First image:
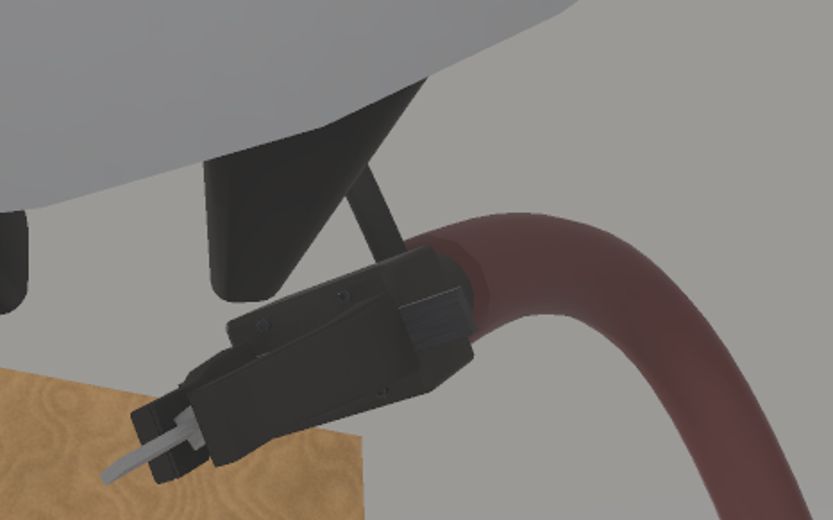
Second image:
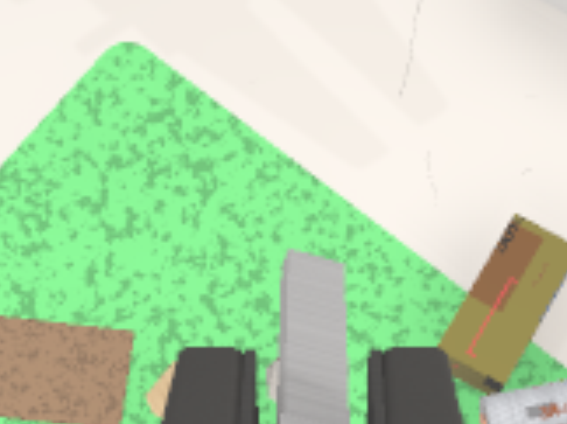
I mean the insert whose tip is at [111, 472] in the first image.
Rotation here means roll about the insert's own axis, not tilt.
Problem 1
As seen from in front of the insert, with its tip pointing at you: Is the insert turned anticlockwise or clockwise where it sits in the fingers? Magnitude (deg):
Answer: Anticlockwise, 18 degrees

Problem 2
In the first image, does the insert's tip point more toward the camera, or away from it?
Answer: Toward

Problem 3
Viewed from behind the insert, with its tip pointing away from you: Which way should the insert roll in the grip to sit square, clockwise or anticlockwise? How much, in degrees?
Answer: Anticlockwise, 18 degrees
